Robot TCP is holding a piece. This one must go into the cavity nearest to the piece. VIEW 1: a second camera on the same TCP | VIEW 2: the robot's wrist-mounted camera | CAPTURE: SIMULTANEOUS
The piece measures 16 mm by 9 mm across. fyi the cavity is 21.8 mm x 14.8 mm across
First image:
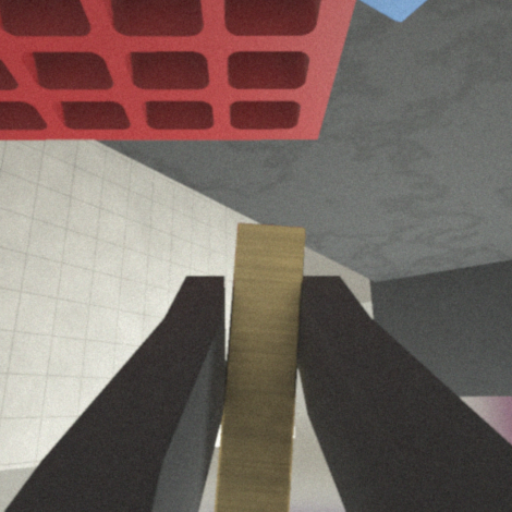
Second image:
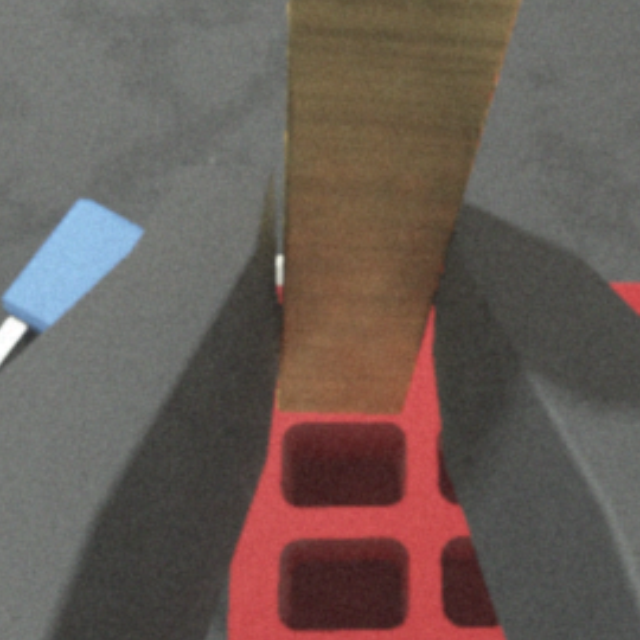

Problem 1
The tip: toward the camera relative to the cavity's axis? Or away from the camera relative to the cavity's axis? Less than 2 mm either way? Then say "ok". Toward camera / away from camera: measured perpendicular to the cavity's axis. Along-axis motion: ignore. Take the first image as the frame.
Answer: ok

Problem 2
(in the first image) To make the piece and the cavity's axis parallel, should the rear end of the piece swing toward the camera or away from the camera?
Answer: Toward

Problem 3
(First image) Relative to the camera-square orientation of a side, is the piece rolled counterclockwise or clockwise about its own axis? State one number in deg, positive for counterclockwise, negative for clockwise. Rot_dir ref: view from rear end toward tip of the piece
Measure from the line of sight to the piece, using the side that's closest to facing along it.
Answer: -3

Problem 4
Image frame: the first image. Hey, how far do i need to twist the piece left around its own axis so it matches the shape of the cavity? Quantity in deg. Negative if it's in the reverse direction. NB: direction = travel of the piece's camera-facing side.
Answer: 0

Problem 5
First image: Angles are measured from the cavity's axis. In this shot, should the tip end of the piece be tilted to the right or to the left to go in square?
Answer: It should be tilted to the left.

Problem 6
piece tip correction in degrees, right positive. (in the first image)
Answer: -5

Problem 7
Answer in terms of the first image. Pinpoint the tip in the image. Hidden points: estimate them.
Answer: (270, 228)

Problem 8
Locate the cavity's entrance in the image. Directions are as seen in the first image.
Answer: (267, 71)

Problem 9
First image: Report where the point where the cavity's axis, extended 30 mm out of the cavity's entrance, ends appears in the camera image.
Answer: (269, 170)

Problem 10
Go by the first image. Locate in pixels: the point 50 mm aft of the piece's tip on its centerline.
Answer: (255, 446)

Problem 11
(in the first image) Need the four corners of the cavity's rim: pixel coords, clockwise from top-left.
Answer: (226, 51), (311, 51), (304, 89), (228, 89)

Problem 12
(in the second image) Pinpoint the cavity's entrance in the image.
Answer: (344, 464)

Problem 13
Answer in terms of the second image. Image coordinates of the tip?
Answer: (340, 382)

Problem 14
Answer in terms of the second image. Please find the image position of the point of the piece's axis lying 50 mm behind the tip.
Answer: (379, 123)

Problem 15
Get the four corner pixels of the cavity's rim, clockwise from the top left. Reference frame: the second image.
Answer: (281, 422), (406, 421), (408, 506), (279, 508)

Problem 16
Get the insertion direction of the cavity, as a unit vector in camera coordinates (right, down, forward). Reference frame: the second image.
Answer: [-0.05, 0.35, 0.93]

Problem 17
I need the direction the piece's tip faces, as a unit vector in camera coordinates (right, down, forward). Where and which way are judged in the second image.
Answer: [-0.13, 0.51, 0.85]

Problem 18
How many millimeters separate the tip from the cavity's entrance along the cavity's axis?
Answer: 45.0 mm

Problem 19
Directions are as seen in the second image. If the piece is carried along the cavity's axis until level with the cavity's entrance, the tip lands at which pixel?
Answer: (344, 455)

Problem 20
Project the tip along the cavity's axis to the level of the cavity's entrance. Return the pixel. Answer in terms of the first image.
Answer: (267, 75)
